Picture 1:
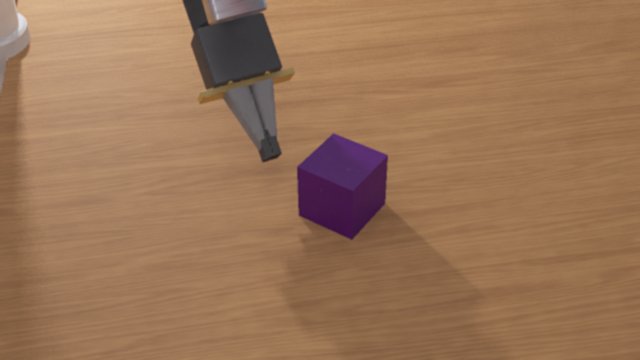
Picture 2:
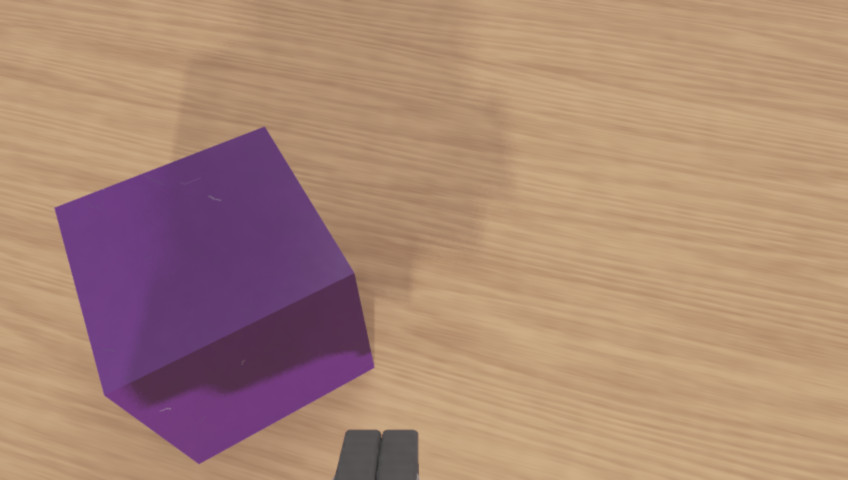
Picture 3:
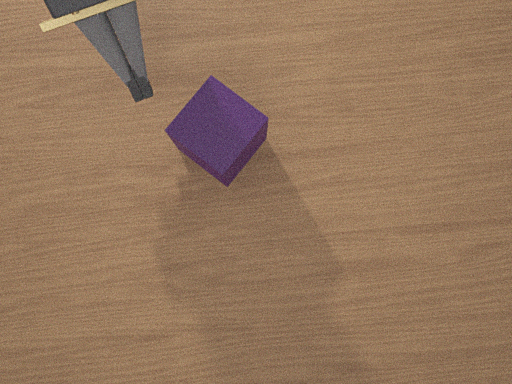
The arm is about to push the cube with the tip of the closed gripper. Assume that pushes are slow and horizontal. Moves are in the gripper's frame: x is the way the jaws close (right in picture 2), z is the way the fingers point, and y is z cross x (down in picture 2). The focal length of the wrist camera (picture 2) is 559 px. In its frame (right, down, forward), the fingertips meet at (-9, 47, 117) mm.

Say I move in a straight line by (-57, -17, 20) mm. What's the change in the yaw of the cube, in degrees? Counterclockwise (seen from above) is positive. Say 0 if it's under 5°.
-33

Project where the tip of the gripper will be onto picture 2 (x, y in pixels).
(149, 349)

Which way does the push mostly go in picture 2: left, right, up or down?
left

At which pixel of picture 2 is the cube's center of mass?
(231, 296)
